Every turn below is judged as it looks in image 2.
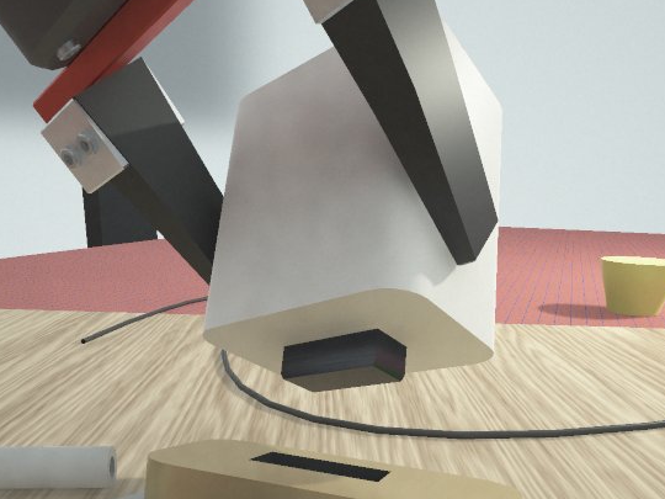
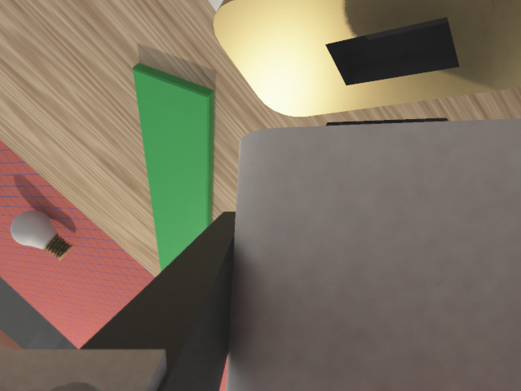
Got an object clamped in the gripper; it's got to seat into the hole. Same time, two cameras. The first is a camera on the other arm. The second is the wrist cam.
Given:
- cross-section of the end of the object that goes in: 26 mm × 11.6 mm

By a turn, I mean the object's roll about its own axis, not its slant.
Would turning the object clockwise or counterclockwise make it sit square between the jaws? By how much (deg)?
clockwise, 5 degrees
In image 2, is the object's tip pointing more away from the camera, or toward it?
away
